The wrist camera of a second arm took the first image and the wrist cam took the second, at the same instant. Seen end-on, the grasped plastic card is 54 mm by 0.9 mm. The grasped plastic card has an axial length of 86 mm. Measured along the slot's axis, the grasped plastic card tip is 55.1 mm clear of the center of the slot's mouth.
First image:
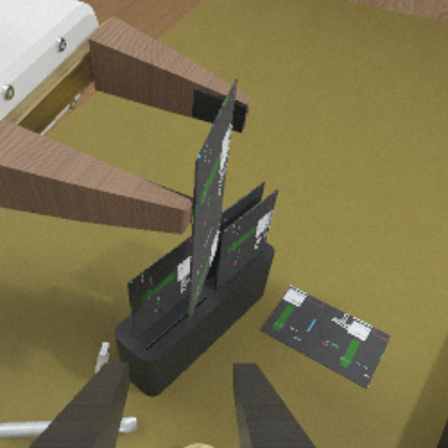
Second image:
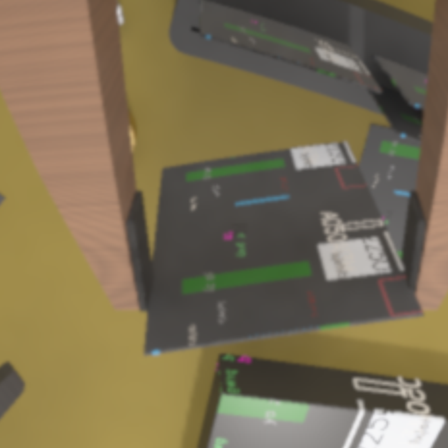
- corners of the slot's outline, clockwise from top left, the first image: [147, 347], [204, 297], [206, 298], [148, 348]
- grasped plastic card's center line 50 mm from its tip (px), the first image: [210, 201]

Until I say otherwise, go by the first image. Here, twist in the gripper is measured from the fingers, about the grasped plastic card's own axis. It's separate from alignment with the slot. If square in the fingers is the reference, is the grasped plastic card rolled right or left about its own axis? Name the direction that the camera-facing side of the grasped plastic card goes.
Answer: right
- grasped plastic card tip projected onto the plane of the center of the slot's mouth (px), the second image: [245, 95]
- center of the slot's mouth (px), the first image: [177, 321]

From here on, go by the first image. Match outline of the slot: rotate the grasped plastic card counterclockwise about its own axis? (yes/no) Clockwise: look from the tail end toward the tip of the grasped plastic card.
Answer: no
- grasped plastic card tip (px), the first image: [203, 282]
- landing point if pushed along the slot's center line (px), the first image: [198, 340]
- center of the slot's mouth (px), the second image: [267, 50]
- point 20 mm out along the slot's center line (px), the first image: [178, 302]
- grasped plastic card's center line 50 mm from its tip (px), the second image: [268, 239]
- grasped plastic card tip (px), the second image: [254, 154]

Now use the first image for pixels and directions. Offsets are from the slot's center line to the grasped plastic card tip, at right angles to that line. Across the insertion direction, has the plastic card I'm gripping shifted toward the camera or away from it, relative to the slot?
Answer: It has shifted toward the camera.

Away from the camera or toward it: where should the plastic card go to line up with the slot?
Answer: Away from it
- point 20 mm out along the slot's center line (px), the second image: [271, 65]

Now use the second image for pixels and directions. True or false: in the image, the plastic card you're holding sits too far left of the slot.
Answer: True

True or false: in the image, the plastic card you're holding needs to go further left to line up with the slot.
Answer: False
